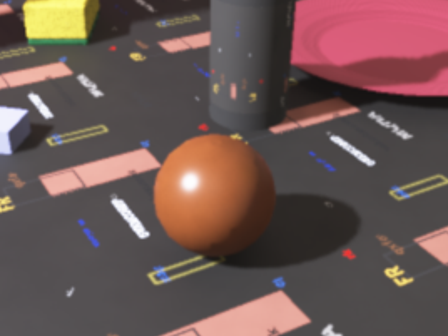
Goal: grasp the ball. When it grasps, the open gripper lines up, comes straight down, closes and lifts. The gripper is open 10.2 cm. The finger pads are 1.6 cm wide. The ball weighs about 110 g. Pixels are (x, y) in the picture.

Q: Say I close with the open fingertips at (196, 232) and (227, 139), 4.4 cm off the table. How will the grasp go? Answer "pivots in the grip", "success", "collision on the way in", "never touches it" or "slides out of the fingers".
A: success
